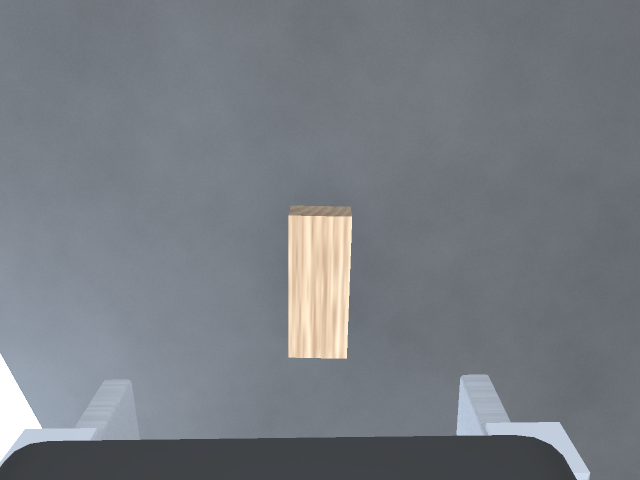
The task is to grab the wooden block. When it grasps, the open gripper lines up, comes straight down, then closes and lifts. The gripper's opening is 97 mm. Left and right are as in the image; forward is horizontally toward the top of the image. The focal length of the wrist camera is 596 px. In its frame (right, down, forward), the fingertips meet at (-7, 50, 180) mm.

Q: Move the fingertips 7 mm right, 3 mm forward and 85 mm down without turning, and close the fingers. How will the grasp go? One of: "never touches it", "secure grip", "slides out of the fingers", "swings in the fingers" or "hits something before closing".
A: secure grip

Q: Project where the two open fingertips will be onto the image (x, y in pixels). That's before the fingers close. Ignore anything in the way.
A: (210, 285) and (432, 281)

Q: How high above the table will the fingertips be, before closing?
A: 5 mm

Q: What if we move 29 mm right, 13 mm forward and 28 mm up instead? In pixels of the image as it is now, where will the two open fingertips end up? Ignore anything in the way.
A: (213, 430) and (600, 425)

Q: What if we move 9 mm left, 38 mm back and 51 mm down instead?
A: (160, 414) and (400, 411)

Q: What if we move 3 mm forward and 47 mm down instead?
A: (173, 325) and (430, 321)

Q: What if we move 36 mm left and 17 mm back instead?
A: (26, 454) and (336, 450)

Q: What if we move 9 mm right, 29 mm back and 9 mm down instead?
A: (181, 466) and (473, 463)
